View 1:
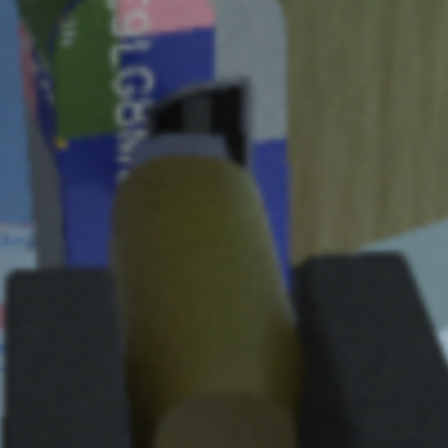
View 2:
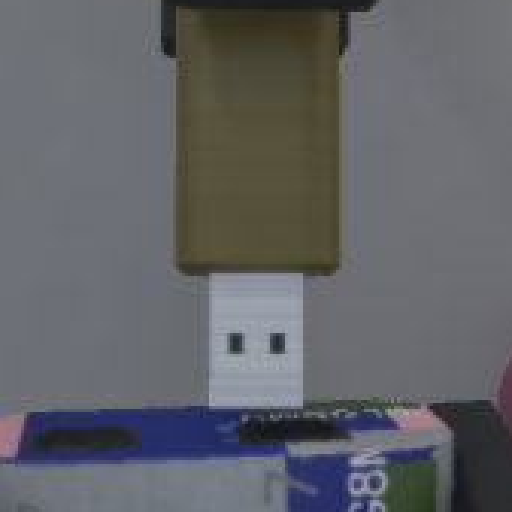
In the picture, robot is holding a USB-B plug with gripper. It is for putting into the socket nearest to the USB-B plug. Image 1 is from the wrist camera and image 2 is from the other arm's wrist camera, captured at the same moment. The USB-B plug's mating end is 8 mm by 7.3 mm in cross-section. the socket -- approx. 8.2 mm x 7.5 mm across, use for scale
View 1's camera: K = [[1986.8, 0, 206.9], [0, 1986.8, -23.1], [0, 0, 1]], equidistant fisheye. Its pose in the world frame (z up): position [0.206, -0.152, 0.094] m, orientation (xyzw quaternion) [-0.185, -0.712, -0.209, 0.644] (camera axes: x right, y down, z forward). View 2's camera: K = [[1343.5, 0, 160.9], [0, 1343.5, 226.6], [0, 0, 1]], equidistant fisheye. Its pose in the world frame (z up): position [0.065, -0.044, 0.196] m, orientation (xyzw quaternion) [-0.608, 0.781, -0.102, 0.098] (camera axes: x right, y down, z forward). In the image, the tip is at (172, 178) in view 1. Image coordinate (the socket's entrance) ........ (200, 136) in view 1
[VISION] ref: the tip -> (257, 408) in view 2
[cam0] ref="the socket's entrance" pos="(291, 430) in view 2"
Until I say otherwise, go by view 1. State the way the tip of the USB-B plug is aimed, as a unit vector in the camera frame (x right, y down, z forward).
[-0.08, -0.30, 0.95]
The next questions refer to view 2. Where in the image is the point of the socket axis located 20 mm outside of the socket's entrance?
(287, 200)
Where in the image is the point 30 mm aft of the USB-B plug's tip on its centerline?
(258, 74)
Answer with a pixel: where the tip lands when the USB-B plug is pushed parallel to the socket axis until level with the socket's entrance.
(257, 424)
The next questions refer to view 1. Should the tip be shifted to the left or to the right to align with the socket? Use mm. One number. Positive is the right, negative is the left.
2.7
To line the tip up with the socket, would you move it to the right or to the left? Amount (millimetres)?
Right, 2.7 mm
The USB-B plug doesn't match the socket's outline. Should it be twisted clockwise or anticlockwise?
anticlockwise
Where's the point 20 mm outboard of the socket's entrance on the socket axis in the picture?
(273, 248)
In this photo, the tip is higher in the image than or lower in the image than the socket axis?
Lower
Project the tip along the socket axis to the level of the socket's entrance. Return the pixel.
(167, 170)
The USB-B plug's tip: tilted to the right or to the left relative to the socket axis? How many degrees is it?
Right, 11 degrees
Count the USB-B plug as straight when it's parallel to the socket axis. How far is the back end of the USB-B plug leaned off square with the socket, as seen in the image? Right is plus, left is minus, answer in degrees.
-11°
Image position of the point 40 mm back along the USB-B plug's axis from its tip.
(216, 434)
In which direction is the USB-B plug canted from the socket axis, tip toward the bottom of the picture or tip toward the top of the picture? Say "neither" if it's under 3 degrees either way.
neither
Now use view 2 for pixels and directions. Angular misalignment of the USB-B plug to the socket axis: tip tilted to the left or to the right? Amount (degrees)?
Left, 1 degree
